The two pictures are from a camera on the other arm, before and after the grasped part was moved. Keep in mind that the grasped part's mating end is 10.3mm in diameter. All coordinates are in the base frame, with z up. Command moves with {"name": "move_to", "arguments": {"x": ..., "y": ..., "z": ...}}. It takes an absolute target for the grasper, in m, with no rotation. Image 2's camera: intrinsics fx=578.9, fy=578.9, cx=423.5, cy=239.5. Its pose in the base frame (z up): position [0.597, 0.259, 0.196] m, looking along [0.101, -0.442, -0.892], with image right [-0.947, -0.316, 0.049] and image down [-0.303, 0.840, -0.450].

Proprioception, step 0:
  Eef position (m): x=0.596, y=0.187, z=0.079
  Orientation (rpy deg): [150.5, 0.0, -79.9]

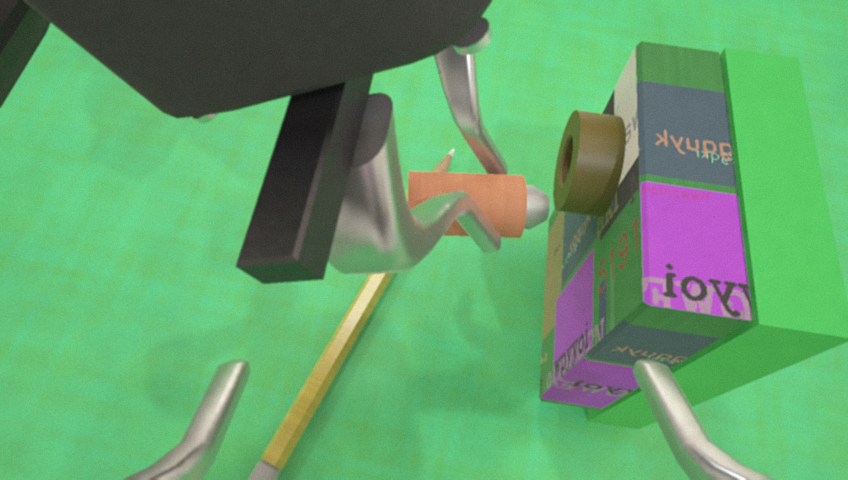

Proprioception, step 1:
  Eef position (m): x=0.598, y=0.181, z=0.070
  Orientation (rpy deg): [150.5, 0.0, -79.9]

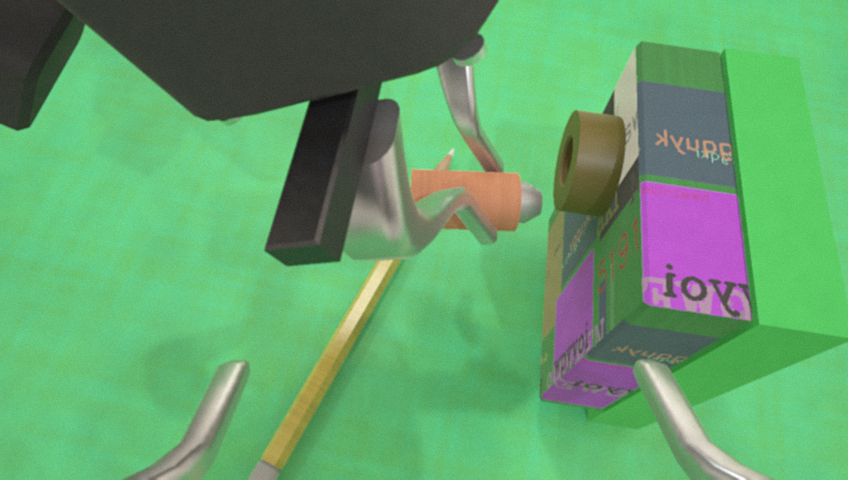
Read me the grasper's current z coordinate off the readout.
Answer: 0.070 m
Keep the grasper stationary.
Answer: {"name": "move_to", "arguments": {"x": 0.598, "y": 0.181, "z": 0.070}}
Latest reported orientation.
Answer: [150.5, 0.0, -79.9]
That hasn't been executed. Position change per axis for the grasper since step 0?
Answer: x=0.002, y=-0.006, z=-0.009
